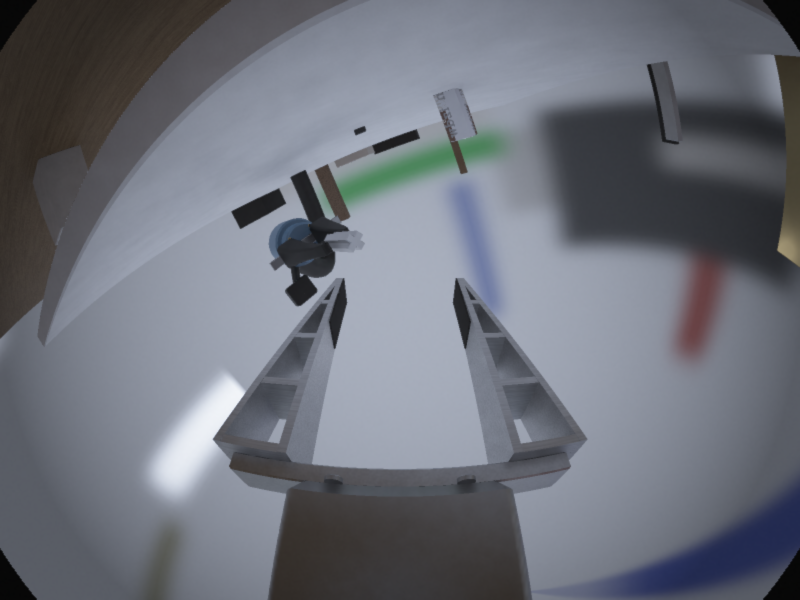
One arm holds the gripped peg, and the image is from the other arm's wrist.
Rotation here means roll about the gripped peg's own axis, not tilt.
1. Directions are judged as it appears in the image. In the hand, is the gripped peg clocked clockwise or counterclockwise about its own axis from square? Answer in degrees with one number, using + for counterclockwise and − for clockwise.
28
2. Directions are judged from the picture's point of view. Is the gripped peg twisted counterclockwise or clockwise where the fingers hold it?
Counterclockwise
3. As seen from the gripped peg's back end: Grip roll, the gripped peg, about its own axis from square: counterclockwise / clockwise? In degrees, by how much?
Clockwise, 28°
